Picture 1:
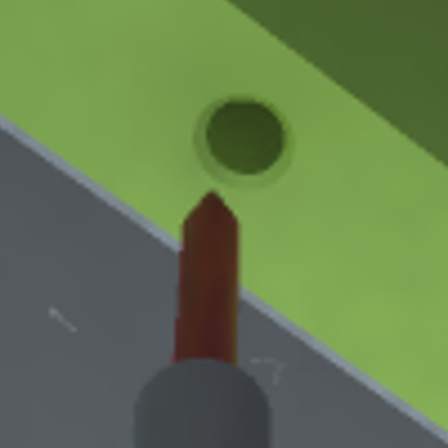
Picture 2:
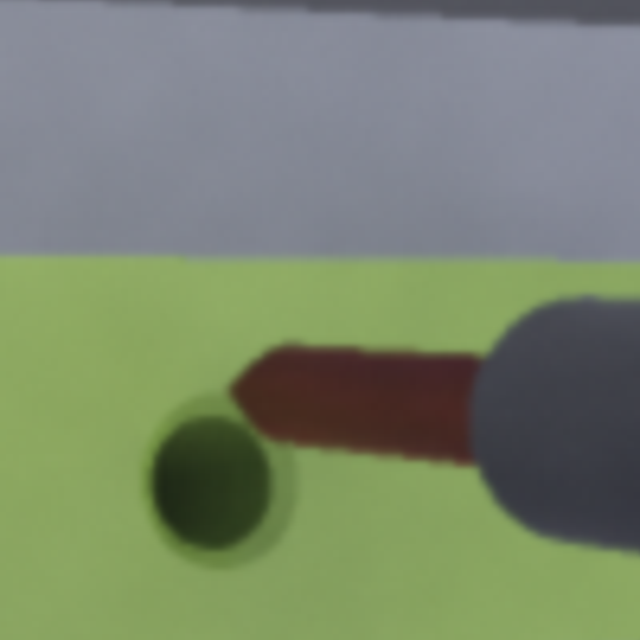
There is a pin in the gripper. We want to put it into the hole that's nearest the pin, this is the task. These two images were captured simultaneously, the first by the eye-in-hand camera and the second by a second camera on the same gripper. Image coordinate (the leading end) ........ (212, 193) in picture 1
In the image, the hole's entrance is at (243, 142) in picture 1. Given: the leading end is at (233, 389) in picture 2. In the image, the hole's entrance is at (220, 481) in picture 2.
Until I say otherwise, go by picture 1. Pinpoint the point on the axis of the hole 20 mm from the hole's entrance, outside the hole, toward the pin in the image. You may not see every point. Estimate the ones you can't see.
(208, 254)
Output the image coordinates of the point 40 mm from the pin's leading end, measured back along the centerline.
(202, 422)
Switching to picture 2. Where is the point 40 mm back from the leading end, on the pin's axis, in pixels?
(584, 420)
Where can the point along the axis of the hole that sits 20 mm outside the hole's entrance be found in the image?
(406, 452)
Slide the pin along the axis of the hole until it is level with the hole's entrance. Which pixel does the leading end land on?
(213, 393)
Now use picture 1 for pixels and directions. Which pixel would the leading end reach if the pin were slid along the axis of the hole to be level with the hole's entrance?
(216, 181)
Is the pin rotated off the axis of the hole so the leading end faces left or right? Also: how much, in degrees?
left, 7°
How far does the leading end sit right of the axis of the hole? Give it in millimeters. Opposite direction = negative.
-1.2
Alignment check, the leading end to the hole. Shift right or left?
right
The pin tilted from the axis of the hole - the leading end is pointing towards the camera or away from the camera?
away
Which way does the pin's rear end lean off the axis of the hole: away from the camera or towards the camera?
towards
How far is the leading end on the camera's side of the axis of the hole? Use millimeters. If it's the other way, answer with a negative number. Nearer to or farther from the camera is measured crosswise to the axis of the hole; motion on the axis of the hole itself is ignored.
-4.4
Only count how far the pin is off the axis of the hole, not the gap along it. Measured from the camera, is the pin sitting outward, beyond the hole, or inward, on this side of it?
Outward
